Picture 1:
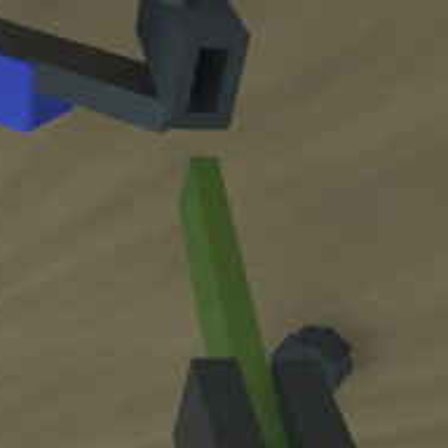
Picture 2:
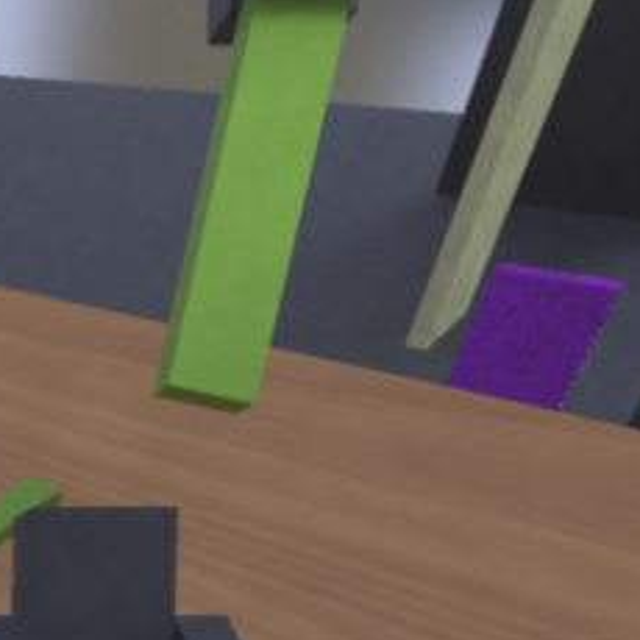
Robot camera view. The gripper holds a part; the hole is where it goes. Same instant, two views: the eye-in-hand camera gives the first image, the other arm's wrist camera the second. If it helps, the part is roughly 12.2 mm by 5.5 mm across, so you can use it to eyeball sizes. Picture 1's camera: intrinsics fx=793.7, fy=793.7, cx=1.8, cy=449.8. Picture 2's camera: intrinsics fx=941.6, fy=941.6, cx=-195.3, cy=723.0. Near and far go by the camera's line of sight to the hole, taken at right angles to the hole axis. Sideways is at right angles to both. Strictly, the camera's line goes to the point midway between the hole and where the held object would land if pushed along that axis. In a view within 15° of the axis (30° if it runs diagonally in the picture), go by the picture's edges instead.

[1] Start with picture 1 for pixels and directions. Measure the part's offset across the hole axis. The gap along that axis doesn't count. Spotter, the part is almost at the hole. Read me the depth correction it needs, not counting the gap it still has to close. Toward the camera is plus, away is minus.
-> +11 mm
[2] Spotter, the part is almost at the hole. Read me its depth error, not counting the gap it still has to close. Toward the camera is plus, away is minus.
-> -11 mm
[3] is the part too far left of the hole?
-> yes
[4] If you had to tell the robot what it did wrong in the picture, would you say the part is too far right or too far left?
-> I'd say it's too far left.
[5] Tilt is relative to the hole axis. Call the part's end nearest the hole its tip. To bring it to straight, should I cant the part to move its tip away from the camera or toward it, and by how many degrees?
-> Tip away from the camera, 11°
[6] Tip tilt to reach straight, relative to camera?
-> 11° away from the camera.
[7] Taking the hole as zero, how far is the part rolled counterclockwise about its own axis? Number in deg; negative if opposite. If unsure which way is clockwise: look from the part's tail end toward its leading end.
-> 0
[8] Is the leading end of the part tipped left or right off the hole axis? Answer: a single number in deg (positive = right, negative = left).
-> 6
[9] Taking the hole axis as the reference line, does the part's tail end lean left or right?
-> left
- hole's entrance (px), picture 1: (208, 82)
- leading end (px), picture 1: (196, 181)
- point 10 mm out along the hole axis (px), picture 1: (218, 102)
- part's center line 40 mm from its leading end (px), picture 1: (228, 329)
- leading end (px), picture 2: (202, 399)
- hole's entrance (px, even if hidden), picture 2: (92, 513)
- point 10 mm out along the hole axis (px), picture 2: (93, 440)
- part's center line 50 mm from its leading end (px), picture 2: (290, 26)
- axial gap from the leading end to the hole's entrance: 15 mm
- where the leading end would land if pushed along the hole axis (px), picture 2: (199, 510)
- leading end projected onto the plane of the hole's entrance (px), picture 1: (184, 149)
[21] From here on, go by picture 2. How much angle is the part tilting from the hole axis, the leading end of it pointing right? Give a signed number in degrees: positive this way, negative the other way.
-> -11
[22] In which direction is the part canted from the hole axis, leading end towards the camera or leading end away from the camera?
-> towards
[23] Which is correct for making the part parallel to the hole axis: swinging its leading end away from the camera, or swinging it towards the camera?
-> away
